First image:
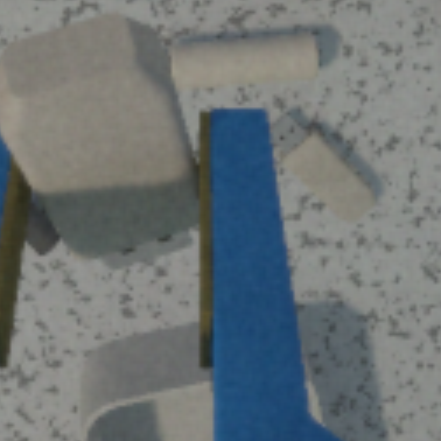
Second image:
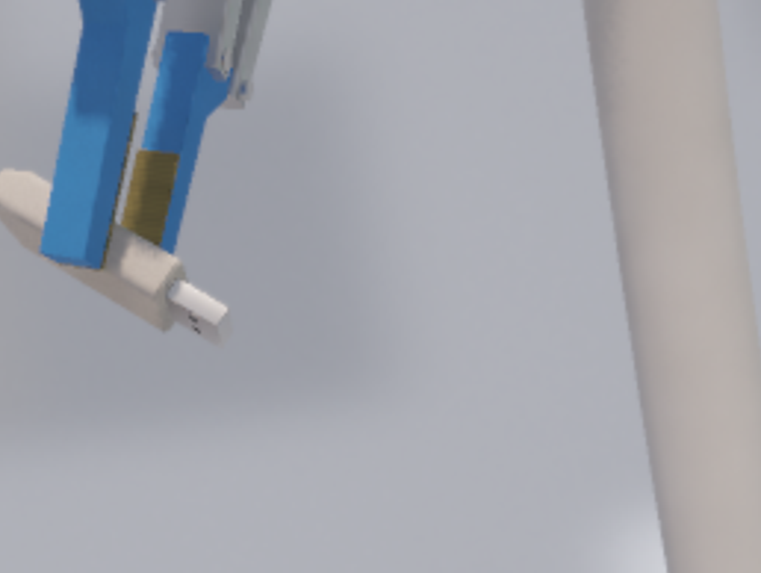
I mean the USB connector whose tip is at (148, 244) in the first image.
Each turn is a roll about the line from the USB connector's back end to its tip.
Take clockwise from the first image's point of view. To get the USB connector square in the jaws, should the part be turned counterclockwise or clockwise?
clockwise

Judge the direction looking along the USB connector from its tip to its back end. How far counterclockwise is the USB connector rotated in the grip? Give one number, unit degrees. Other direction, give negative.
-16

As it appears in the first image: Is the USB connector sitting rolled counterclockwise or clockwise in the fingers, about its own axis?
counterclockwise

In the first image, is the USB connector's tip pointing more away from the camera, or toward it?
away
